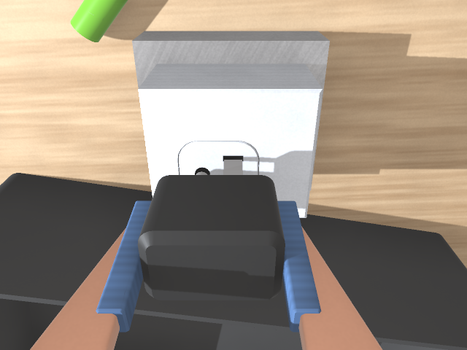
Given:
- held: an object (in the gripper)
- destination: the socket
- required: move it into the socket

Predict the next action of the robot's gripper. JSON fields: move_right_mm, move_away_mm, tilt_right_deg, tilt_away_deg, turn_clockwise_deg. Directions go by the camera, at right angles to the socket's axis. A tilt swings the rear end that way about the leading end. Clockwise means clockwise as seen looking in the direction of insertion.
{"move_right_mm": 0.0, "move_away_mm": 0.2, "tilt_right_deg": 0, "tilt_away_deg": 0, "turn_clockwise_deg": 0}
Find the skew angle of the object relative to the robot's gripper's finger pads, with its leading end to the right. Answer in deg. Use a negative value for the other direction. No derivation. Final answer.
0
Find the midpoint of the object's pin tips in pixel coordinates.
(218, 176)
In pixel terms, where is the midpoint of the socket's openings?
(218, 174)
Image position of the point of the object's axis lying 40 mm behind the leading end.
(213, 255)
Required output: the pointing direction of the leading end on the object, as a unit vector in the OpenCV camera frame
[0.00, -0.50, 0.86]
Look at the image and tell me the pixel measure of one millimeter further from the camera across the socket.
2.4
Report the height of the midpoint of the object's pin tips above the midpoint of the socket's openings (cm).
0.23 cm
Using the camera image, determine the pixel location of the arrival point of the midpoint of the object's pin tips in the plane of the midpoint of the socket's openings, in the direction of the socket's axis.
(218, 173)
